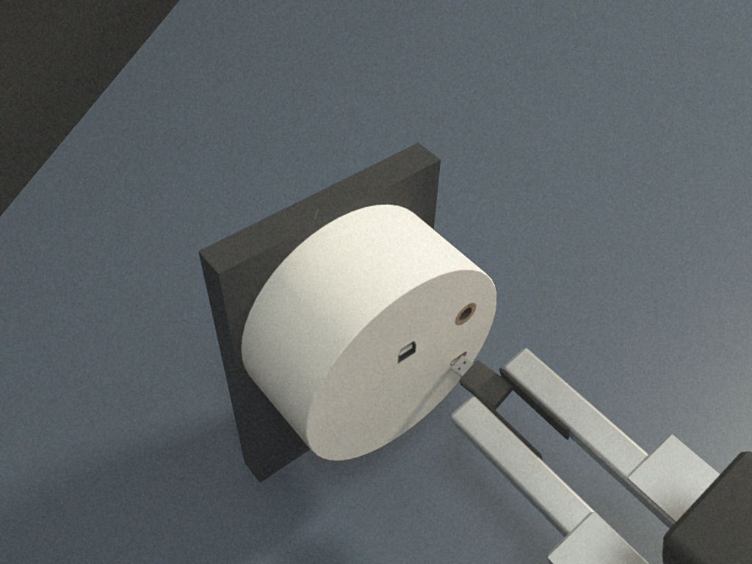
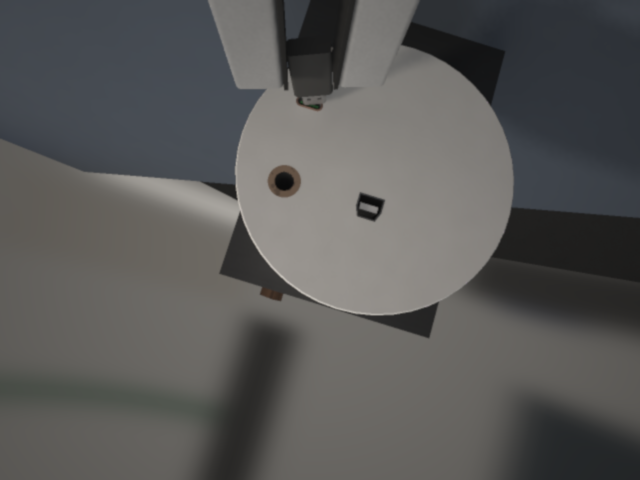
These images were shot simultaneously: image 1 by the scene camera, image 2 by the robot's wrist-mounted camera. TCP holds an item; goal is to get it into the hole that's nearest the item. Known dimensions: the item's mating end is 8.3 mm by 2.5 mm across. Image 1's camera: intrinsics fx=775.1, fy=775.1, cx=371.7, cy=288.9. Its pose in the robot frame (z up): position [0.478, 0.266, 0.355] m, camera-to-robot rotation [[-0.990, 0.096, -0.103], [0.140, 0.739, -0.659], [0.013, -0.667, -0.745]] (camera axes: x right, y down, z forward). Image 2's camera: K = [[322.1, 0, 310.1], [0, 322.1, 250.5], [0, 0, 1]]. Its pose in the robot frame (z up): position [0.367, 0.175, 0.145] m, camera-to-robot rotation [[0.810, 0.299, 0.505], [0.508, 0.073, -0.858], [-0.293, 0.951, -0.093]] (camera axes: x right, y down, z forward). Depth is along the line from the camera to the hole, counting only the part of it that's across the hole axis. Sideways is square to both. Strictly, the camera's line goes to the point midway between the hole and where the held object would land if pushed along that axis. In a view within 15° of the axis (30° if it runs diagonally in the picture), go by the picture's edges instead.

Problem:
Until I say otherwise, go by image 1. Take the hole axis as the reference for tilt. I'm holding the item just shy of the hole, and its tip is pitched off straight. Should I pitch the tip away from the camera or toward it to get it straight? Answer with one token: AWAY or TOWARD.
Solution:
AWAY
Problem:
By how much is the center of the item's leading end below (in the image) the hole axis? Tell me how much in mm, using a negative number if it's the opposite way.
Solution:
+1.9
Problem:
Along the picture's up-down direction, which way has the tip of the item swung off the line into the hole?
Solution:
Downward
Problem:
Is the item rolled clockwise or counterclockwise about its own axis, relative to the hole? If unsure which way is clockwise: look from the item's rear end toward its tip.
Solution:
Counterclockwise
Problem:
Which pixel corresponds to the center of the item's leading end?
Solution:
(456, 362)
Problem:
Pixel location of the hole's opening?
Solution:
(458, 358)
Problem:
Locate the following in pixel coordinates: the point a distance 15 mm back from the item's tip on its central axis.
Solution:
(483, 382)
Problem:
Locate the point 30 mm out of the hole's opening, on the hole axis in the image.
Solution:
(507, 404)
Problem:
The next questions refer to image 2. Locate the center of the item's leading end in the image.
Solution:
(314, 101)
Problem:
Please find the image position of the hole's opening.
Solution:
(309, 103)
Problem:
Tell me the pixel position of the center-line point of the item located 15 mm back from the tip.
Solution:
(311, 72)
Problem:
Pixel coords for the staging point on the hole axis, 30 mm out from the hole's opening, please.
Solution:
(312, 41)
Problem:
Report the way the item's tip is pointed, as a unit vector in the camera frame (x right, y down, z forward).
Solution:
[0.08, 0.13, 0.99]
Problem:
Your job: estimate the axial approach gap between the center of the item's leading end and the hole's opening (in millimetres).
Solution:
0.6
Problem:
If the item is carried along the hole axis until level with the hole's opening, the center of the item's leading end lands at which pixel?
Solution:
(314, 102)
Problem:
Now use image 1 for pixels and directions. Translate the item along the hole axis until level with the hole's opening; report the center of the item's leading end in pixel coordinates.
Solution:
(455, 361)
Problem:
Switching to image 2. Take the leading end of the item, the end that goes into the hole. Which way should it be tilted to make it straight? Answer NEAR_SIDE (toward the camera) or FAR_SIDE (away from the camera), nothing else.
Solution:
FAR_SIDE
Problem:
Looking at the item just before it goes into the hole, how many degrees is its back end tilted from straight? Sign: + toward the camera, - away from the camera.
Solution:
-2°
